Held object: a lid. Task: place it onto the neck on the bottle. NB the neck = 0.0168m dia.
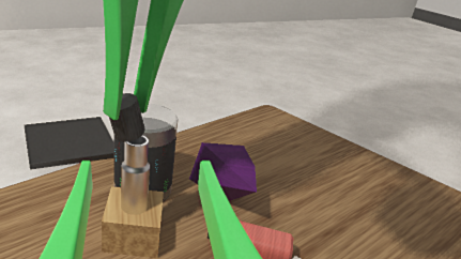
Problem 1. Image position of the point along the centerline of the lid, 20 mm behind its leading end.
(123, 108)
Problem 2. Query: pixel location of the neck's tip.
(136, 140)
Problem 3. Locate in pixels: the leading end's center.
(129, 132)
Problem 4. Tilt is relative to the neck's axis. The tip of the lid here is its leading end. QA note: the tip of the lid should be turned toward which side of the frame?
Left
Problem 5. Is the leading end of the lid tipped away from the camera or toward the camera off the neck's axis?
away
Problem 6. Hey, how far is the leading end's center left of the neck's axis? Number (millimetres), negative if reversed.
+5
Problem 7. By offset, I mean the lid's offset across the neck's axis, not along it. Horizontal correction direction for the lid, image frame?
right
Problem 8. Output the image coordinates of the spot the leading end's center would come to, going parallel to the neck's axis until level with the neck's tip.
(129, 143)
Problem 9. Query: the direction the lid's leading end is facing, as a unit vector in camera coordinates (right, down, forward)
[0.22, 0.81, 0.54]
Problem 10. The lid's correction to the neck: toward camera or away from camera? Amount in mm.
Away from camera, 4 mm.
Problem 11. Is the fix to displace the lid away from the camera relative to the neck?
Yes
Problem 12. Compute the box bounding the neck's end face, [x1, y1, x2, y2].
[124, 134, 148, 146]
